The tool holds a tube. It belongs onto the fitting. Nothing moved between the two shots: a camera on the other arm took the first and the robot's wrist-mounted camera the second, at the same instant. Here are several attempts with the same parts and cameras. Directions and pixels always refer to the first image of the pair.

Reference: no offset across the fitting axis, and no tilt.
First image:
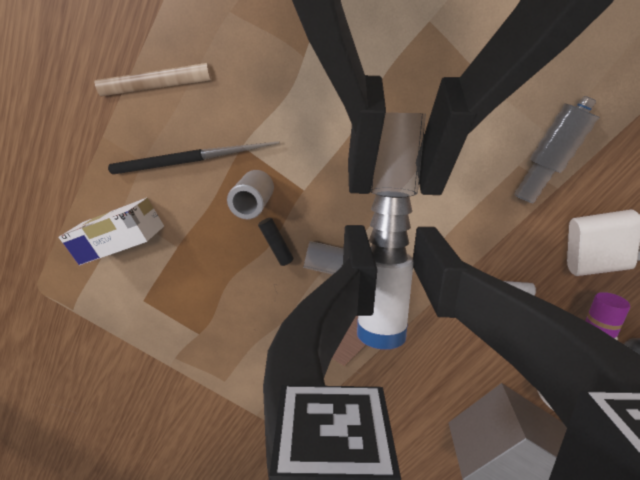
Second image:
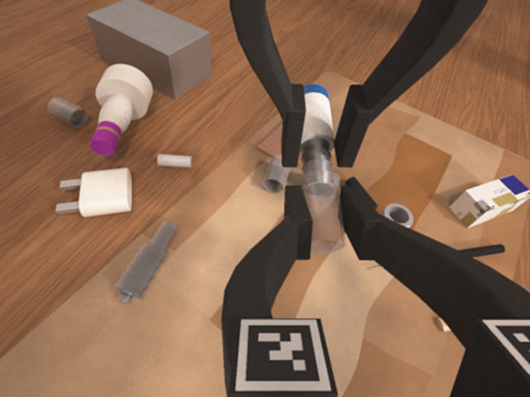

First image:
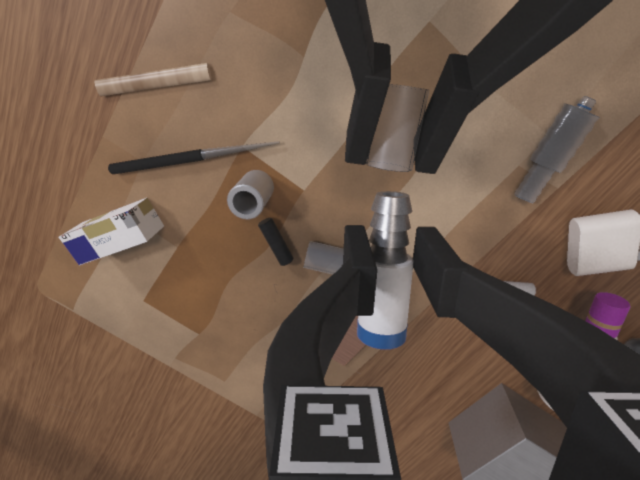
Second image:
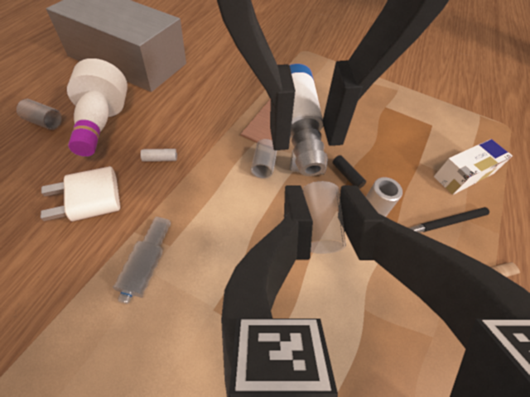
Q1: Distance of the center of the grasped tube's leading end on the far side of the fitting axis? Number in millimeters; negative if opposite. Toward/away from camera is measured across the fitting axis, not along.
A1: 4
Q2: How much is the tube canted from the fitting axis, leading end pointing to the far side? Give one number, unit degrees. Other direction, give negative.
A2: 1
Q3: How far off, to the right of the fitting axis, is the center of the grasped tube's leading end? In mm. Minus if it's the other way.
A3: -3
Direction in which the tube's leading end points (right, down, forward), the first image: [-0.13, 0.93, 0.35]
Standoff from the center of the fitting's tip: 10 mm

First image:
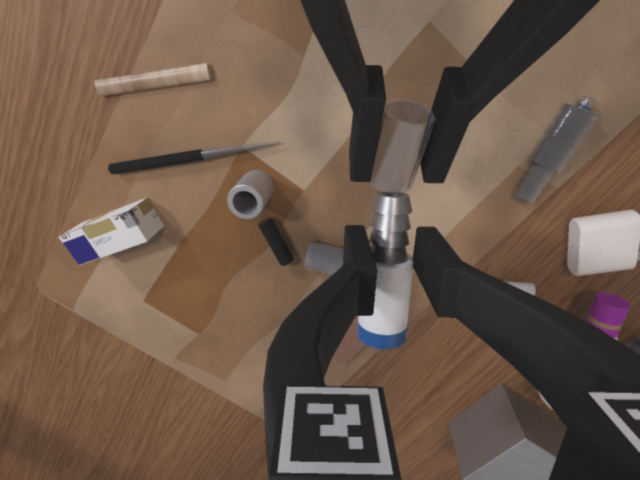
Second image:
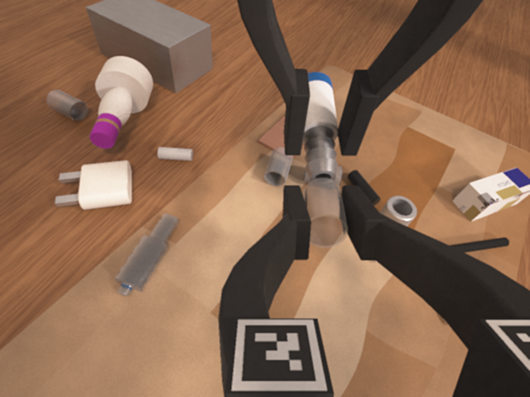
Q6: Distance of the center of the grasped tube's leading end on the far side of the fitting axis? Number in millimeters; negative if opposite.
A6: 7
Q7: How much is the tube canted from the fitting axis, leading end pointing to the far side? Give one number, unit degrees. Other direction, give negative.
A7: 25
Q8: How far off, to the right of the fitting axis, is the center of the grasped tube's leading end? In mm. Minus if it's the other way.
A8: -2
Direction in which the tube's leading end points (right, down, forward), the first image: [-0.12, 0.70, 0.70]
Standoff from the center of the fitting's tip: 4 mm

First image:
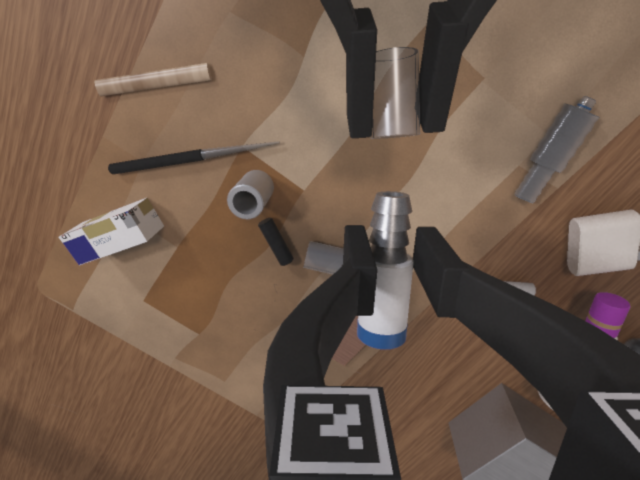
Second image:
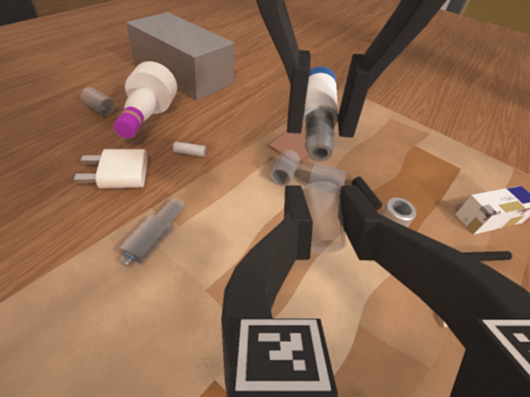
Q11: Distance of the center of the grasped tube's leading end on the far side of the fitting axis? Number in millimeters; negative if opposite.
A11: 4
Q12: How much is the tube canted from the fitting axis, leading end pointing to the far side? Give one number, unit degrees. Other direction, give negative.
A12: -6
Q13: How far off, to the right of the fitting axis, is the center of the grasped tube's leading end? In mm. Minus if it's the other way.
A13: -1
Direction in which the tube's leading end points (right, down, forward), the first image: [0.07, 0.98, 0.20]
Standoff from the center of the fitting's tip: 21 mm

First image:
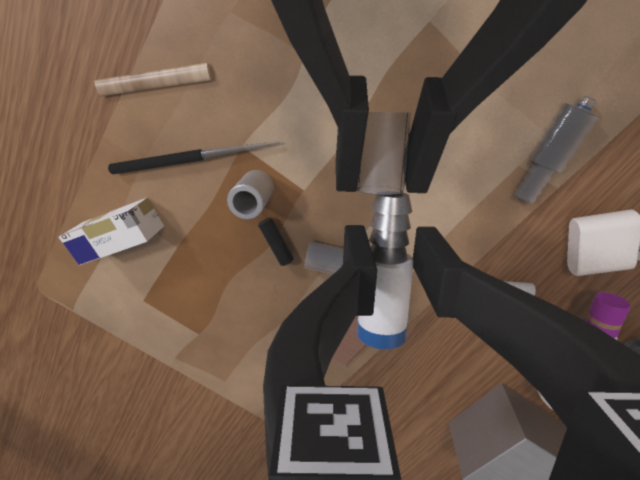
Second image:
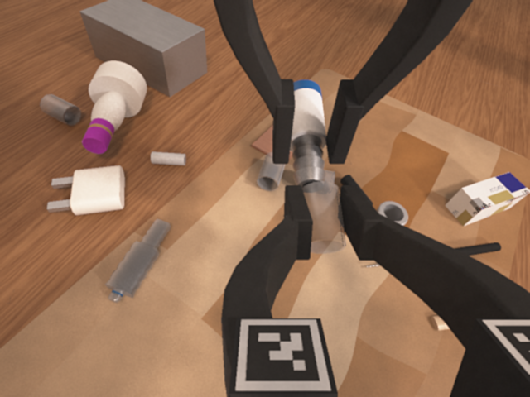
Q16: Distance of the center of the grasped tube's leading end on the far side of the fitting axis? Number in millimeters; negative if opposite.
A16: 2
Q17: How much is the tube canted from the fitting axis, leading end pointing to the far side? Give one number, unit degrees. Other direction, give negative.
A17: 0
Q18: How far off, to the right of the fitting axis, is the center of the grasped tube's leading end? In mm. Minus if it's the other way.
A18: -5
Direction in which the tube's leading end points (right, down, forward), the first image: [-0.02, 0.95, 0.32]
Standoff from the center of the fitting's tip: 1 mm

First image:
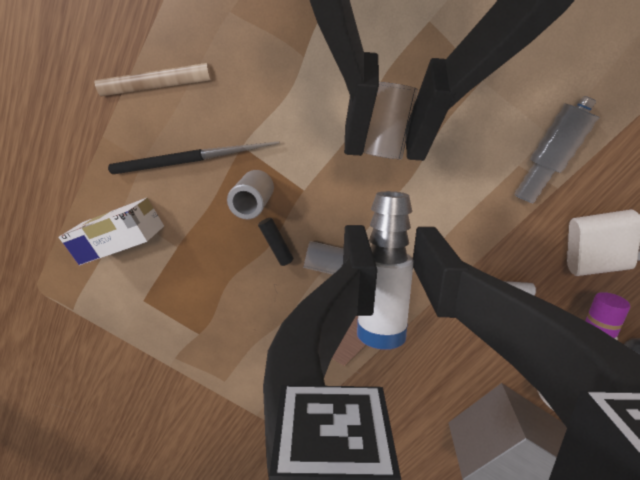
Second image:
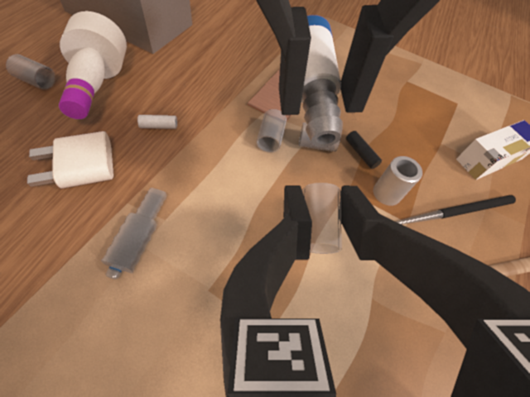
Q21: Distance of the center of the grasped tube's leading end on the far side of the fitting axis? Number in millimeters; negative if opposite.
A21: 26
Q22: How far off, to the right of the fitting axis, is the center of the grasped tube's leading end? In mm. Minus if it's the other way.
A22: -6
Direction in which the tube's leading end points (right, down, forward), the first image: [-0.16, 0.94, 0.31]
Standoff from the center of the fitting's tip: 12 mm
